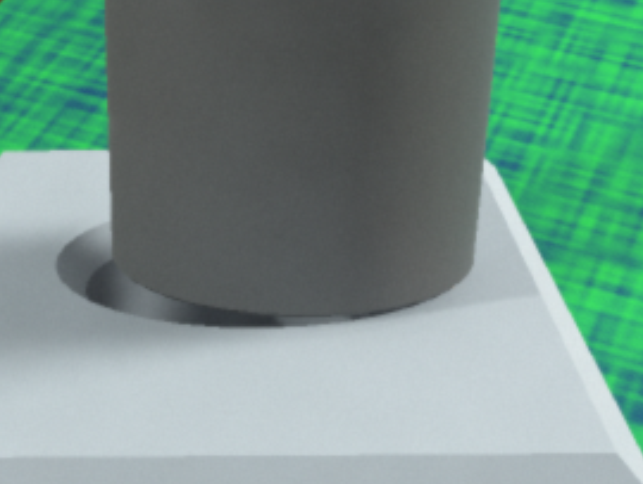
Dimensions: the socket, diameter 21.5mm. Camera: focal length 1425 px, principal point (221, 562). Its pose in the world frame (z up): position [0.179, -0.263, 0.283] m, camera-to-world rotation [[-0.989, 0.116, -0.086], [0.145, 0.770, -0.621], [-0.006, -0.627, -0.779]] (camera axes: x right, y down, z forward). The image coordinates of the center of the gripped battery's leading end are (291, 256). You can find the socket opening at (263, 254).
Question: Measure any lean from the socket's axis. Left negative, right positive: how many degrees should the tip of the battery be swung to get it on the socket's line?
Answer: 2°

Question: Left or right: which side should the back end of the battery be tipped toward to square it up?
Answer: Left

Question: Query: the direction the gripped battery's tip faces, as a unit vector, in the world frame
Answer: [0.07, 0.34, -0.94]

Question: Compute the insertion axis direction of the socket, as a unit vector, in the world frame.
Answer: [0.03, 0.36, -0.93]

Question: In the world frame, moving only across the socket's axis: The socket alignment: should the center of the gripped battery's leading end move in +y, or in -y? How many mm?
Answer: 2.2 mm -y

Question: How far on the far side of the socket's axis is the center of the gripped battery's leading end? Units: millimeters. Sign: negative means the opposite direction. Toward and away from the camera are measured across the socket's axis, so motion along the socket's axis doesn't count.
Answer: -2.1

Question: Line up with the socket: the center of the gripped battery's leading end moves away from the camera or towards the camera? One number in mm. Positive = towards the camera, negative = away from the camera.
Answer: -2.1

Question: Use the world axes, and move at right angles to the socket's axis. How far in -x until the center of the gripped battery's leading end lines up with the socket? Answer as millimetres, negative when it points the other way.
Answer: -1.3

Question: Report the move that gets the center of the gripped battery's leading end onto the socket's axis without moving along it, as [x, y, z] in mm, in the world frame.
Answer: [1.3, -2.2, -0.8]
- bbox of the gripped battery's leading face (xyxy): [112, 204, 472, 321]
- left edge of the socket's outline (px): (85, 256)
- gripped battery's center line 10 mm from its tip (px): (298, 79)
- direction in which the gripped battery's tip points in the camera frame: [-0.01, 0.86, 0.51]
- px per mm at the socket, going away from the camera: 5.2

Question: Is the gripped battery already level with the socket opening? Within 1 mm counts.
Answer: yes
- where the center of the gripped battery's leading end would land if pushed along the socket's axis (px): (291, 264)
